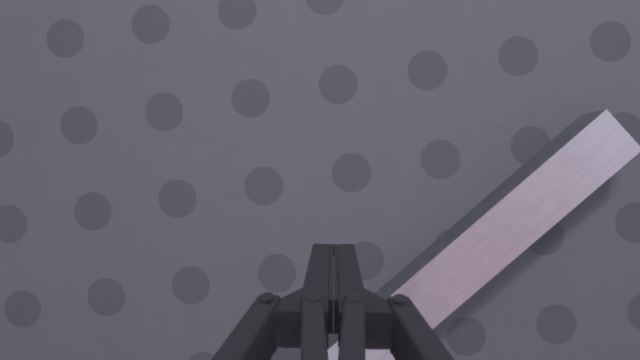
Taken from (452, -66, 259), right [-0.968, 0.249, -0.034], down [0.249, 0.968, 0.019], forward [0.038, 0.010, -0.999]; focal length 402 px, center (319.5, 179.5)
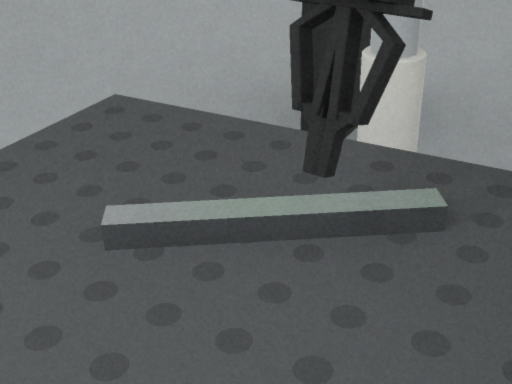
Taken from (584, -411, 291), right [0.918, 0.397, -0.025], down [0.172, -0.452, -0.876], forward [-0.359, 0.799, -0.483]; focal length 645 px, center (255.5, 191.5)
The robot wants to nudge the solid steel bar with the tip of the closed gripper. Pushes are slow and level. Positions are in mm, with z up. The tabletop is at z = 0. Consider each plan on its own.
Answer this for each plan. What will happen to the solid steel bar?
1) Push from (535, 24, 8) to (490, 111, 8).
It slides, and turns counterclockwise by about 25° (seen from above).
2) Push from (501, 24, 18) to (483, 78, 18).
It slides, and turns counterclockwise by about 20° (seen from above).
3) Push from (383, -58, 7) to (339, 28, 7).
It slides, and turns clockwise by about 30° (seen from above).
